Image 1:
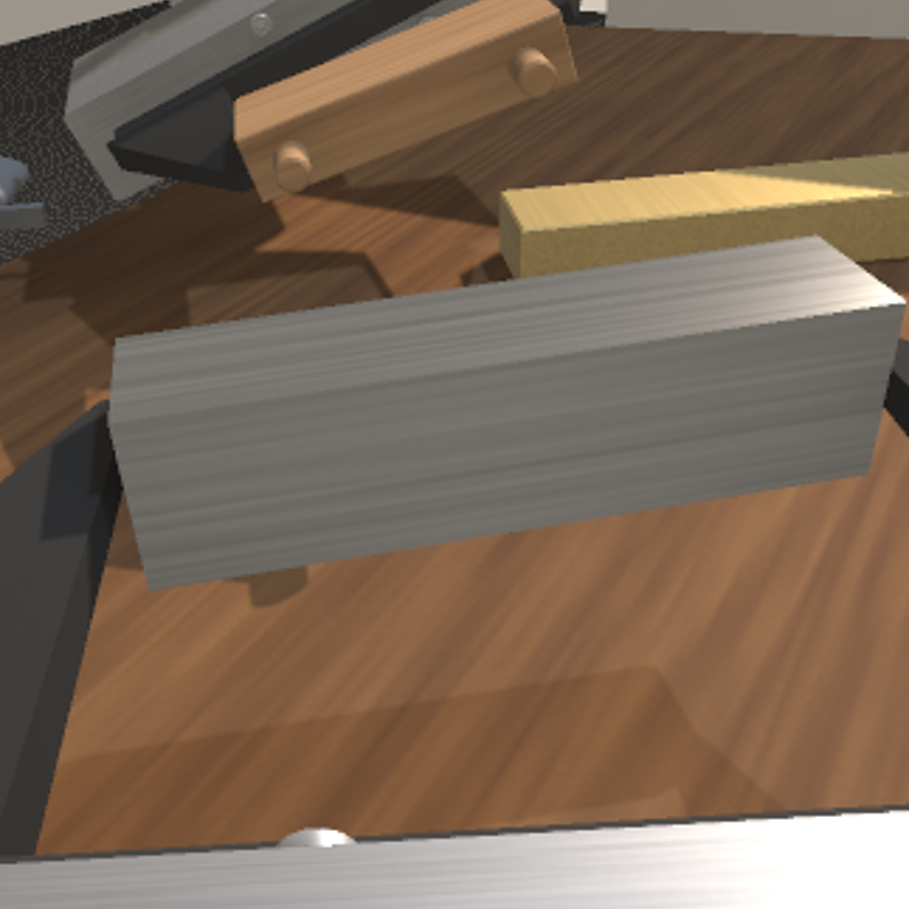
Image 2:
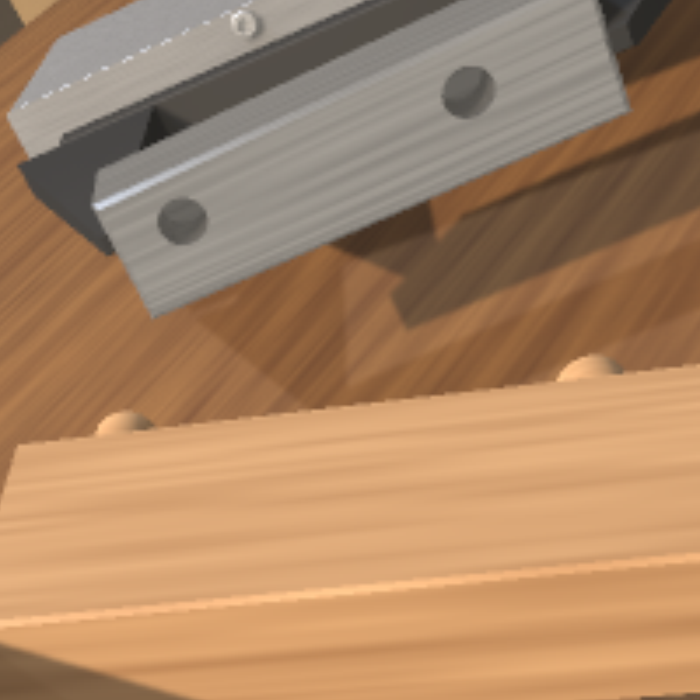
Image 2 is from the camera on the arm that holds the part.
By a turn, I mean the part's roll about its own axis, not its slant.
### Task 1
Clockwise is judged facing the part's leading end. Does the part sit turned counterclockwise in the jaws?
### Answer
No
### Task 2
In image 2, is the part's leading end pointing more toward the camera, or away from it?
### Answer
Away
